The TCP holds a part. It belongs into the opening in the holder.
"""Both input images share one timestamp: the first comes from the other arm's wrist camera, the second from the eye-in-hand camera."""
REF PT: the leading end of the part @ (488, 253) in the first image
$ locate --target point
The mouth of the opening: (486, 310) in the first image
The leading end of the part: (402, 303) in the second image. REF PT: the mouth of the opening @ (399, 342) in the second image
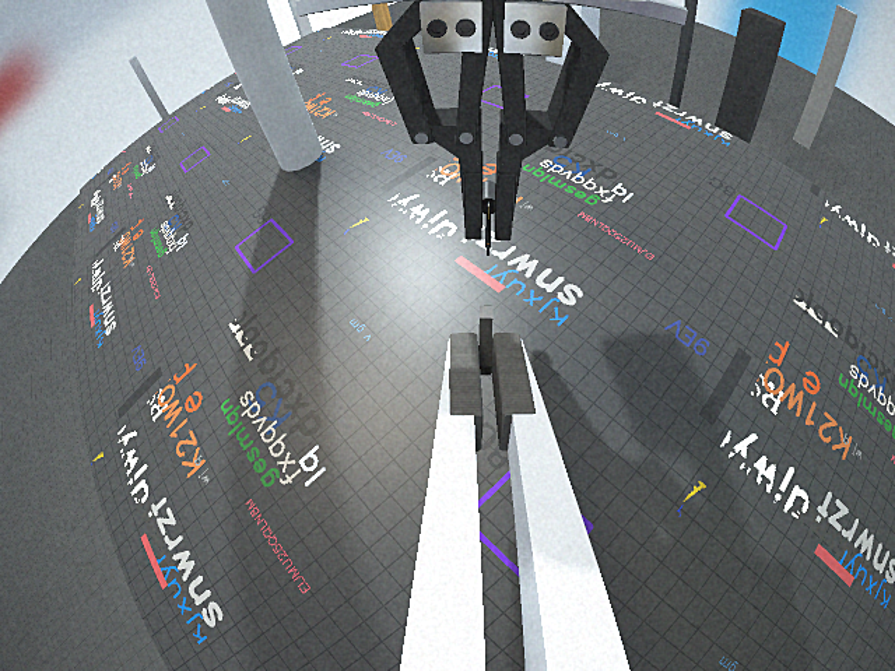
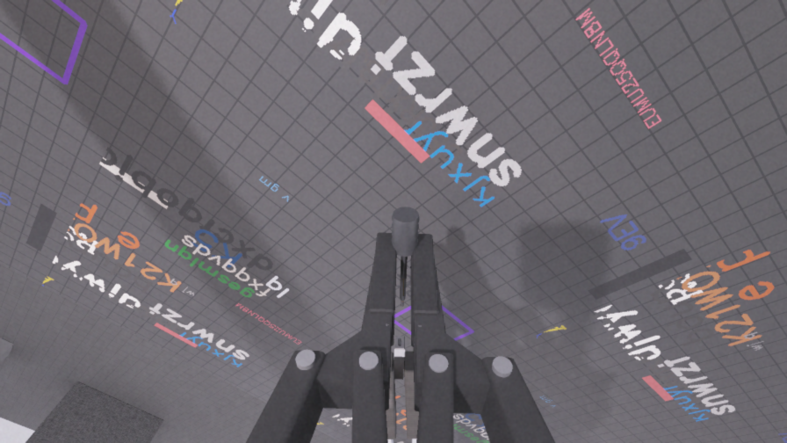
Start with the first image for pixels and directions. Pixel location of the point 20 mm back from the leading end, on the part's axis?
(488, 219)

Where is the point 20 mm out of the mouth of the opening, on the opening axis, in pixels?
(486, 268)

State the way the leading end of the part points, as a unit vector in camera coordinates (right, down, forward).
[-0.06, 0.86, -0.51]

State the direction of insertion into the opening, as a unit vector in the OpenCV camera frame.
[-0.06, 0.86, -0.51]

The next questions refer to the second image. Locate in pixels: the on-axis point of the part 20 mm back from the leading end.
(403, 265)

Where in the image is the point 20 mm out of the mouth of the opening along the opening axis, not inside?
(400, 311)

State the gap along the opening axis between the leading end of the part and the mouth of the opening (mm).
26.7

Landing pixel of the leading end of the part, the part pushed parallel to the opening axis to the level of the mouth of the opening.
(400, 344)

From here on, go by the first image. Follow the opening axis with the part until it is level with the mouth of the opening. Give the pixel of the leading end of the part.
(487, 308)

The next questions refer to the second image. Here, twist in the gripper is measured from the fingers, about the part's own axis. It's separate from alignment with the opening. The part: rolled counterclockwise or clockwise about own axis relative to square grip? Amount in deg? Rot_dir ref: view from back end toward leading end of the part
Hard to tell from this view: probably between 26° clockwise and 8° counterclockwise. I'd look again from closer, or from another side.

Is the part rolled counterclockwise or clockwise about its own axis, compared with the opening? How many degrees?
Unclear from this view: probably between 6° clockwise and 28° counterclockwise. A closer look or another angle would help.

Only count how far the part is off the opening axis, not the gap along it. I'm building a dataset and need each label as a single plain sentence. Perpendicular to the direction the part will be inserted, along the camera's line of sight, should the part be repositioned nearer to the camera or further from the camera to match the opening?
It should be repositioned further from the camera.

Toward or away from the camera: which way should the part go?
Away from the camera
